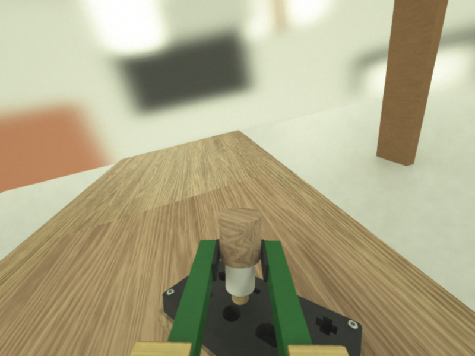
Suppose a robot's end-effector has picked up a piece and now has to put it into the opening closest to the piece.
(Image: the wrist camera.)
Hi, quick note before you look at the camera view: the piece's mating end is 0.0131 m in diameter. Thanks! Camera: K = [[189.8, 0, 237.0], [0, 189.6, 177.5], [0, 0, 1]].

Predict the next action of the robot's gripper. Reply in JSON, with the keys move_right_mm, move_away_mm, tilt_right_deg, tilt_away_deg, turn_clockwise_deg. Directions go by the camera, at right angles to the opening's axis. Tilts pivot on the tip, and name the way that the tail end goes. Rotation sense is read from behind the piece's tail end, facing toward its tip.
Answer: {"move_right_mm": -6.3, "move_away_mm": -6.1, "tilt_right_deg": 0, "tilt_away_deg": 0, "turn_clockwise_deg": 0}

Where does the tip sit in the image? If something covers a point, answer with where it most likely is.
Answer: (240, 298)

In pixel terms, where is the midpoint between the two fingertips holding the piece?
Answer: (240, 247)

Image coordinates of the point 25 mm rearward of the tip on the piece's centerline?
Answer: (240, 268)

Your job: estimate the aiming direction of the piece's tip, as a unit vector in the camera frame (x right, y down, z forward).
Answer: [0.00, 0.99, 0.16]

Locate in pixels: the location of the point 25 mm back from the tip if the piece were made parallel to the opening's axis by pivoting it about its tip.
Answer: (240, 268)

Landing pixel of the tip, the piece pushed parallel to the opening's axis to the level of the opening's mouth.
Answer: (240, 305)

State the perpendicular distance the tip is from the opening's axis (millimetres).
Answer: 8.8 mm
